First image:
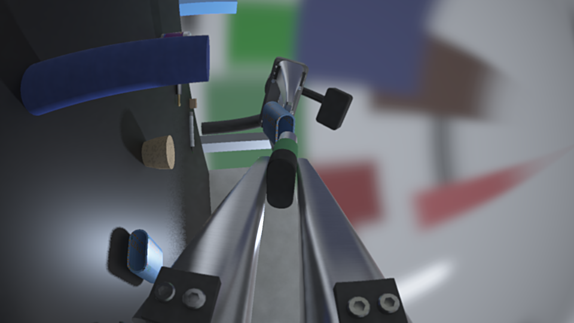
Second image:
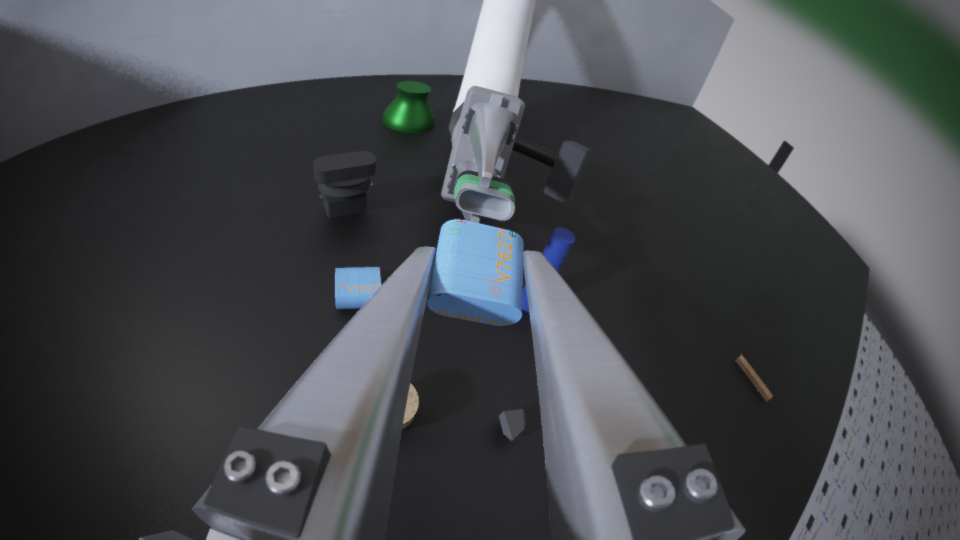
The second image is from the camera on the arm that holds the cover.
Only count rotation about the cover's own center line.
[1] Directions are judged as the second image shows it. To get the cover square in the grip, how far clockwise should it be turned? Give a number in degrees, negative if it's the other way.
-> -13
